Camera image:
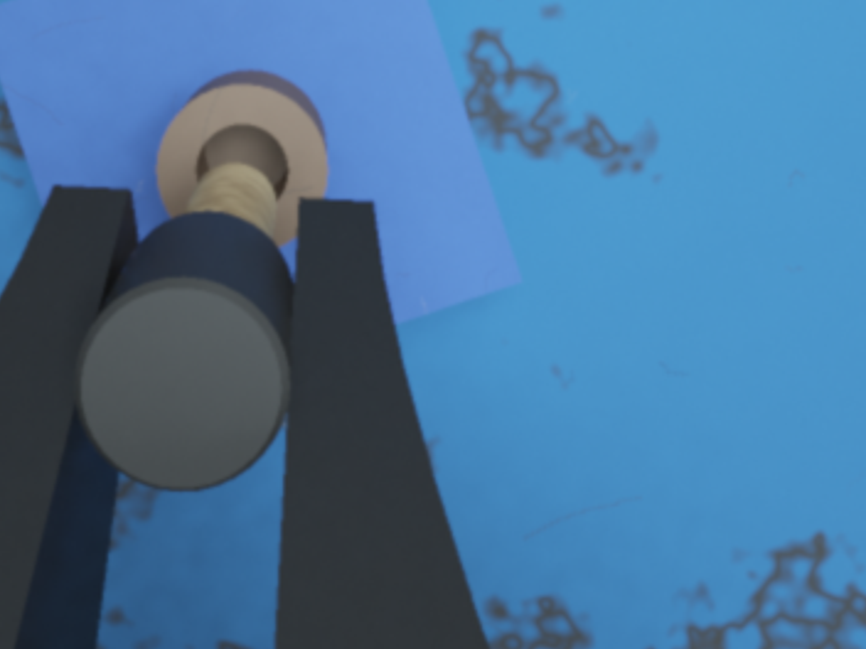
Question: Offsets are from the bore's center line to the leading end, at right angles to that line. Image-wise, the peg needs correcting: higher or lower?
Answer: Higher

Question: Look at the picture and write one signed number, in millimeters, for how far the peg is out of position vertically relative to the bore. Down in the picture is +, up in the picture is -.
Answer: +0.8 mm
